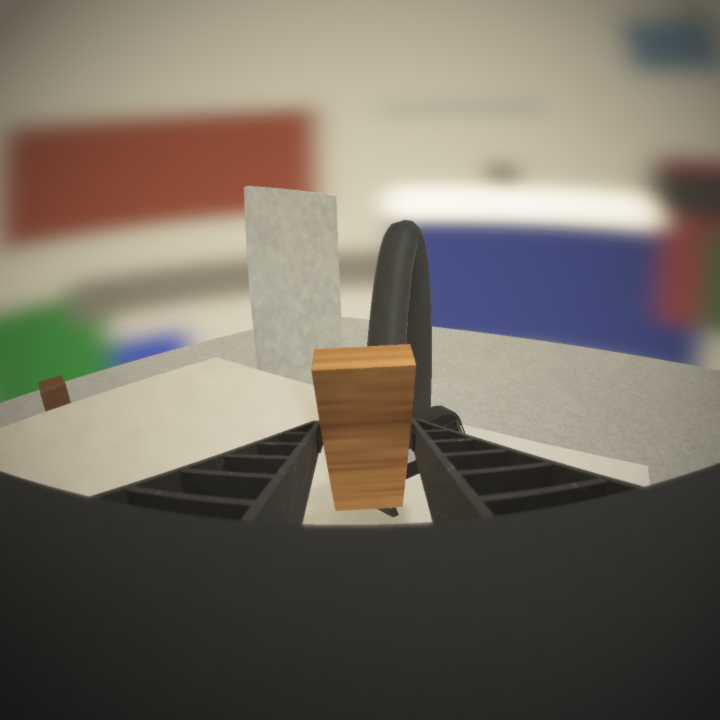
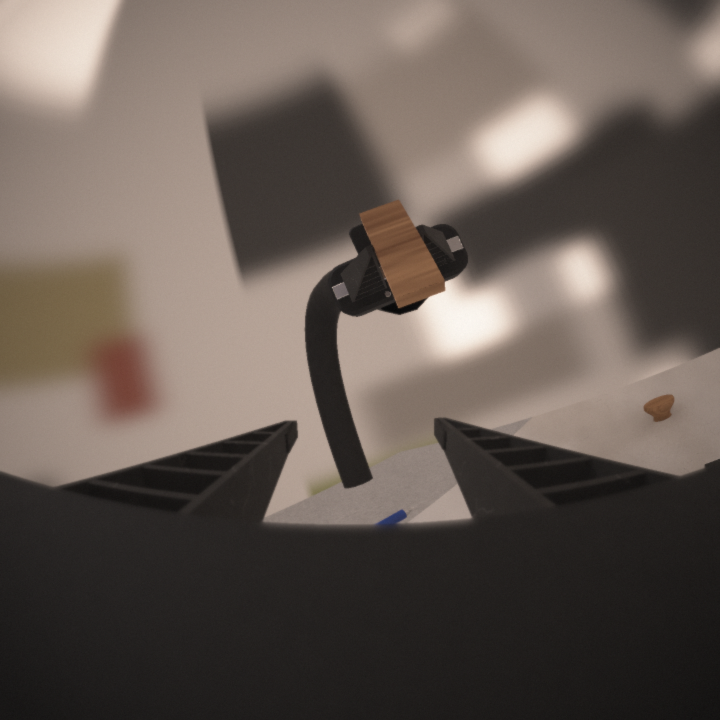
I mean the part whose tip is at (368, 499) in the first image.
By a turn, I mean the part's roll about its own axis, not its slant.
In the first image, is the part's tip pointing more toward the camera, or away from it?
Away

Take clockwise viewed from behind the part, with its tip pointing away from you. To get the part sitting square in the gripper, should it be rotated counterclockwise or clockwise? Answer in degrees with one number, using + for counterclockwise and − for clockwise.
-2
